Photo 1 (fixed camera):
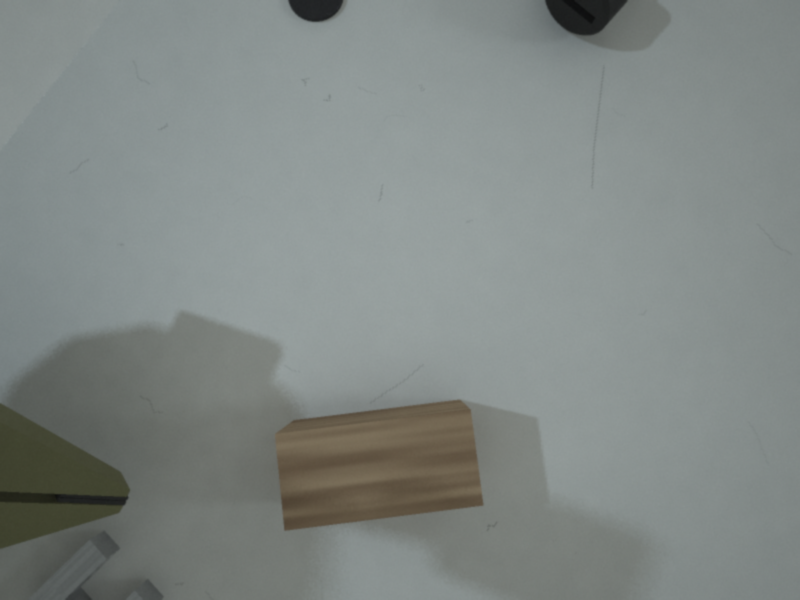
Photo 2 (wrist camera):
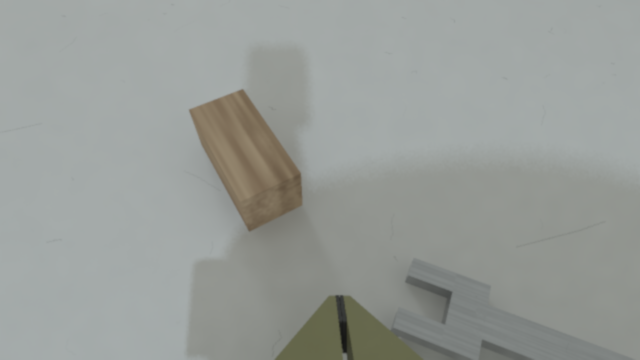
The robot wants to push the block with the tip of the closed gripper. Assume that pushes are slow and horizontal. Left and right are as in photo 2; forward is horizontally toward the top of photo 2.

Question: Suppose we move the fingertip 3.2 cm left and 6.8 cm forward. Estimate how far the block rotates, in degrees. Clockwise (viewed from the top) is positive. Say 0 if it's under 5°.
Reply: -7
